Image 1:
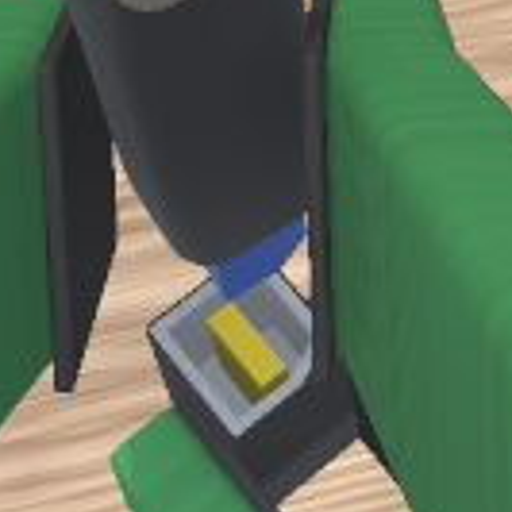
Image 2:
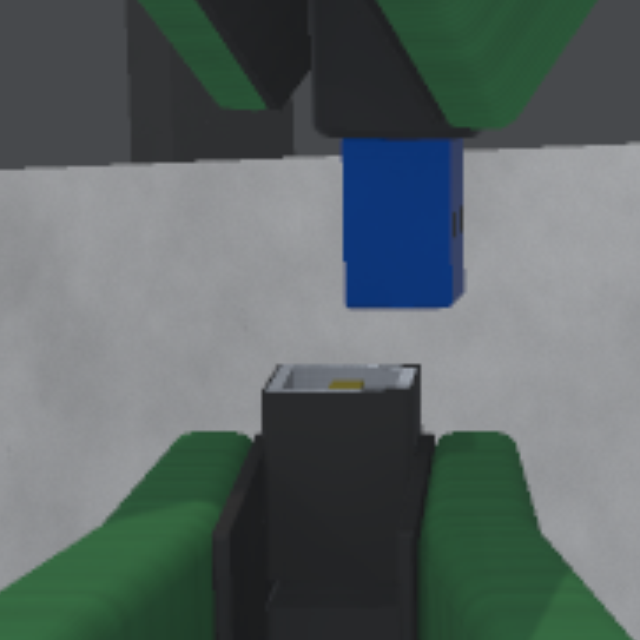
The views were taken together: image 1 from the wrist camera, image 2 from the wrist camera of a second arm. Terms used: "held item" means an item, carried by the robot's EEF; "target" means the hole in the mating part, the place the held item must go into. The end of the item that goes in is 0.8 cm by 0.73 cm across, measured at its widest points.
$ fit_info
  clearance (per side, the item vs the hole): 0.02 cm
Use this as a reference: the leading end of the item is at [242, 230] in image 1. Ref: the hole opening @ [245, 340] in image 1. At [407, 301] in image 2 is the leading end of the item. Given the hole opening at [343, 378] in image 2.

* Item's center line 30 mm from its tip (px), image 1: [202, 65]
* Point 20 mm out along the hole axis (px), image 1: [221, 246]
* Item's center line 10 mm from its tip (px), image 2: [405, 160]
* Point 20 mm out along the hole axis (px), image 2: [339, 87]
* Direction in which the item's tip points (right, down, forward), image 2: [-0.01, 0.98, 0.18]
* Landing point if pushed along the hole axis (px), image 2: [407, 364]
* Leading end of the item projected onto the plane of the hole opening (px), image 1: [247, 252]

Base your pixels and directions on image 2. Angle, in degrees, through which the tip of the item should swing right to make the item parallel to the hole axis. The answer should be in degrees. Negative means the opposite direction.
-0.2

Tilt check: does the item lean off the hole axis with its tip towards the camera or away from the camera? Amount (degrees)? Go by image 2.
Towards, 0.1°

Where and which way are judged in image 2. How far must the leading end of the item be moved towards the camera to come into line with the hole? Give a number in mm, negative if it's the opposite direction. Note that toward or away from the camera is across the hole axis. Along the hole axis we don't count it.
4.8

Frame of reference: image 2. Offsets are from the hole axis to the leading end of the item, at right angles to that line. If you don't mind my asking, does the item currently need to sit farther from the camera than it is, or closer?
closer
